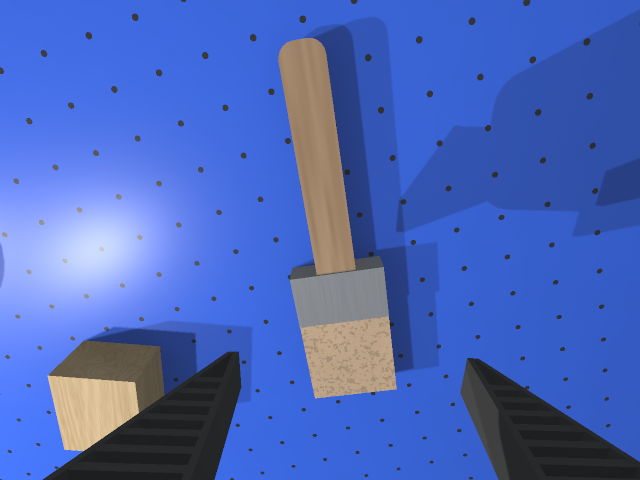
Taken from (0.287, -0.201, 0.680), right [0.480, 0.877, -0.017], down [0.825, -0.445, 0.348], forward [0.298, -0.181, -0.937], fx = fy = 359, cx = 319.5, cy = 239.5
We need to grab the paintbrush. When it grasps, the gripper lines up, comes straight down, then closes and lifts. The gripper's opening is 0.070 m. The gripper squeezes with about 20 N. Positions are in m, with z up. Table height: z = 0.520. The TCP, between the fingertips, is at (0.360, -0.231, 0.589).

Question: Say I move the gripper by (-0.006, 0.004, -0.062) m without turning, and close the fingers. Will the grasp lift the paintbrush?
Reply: Yes

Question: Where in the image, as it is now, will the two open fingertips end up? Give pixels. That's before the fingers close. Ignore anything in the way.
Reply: (269, 267) and (419, 271)

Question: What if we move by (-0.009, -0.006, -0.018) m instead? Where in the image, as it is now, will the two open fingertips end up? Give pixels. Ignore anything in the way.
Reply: (224, 322) and (421, 328)

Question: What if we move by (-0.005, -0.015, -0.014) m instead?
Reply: (204, 349) and (403, 354)
